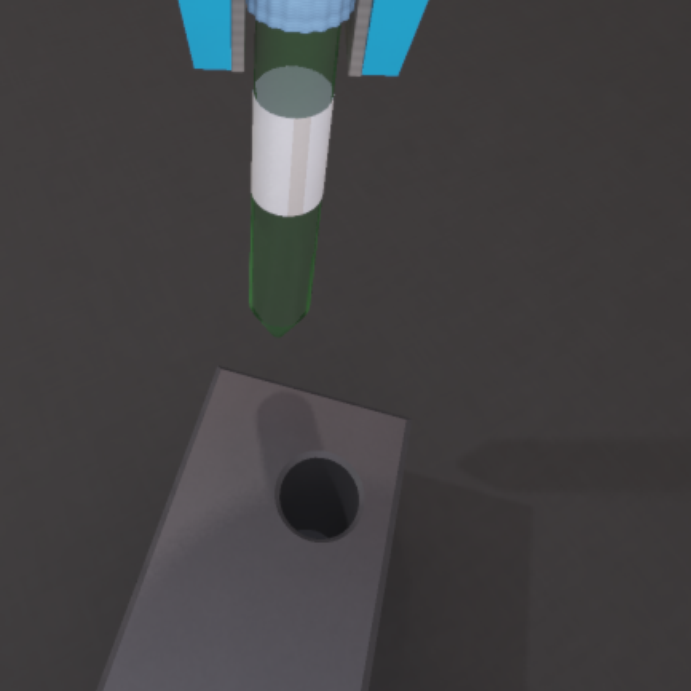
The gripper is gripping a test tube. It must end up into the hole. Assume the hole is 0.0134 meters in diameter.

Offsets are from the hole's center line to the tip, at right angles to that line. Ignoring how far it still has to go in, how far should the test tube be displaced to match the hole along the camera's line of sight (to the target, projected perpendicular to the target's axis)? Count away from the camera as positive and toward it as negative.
-21.2 mm
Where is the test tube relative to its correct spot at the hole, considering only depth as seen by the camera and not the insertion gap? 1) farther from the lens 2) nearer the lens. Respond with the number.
1
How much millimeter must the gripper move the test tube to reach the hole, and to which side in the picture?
10.4 mm to the right
